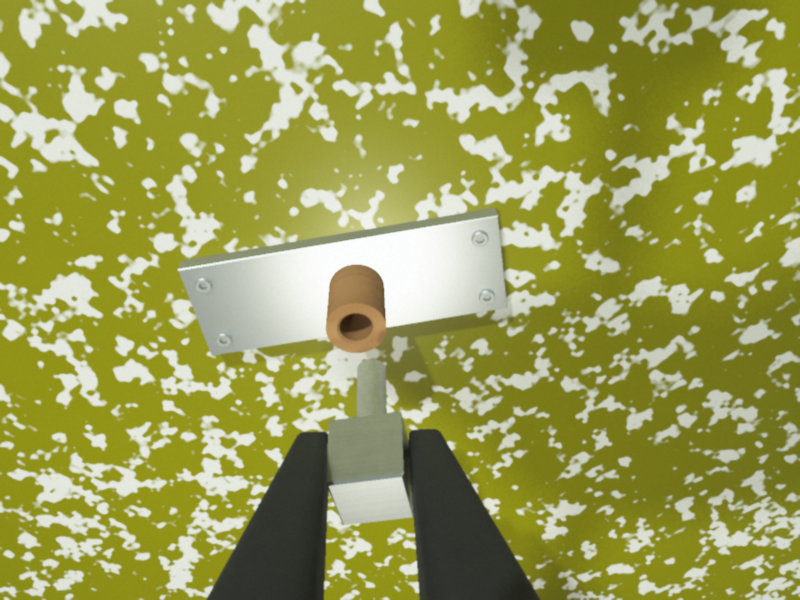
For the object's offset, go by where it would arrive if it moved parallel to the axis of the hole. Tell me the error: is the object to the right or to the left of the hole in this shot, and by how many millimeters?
To the right, 3.7 millimeters

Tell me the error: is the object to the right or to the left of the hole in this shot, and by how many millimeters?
To the right, 3.7 millimeters

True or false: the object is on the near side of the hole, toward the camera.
True

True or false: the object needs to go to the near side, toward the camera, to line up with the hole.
False

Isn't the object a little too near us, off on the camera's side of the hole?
Yes

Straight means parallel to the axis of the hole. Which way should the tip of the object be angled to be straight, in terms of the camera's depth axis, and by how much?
Away from the camera, 9°

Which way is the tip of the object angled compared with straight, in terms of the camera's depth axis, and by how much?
Toward the camera, 9°

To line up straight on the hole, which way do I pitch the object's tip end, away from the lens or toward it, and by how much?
Away from the lens, 9°
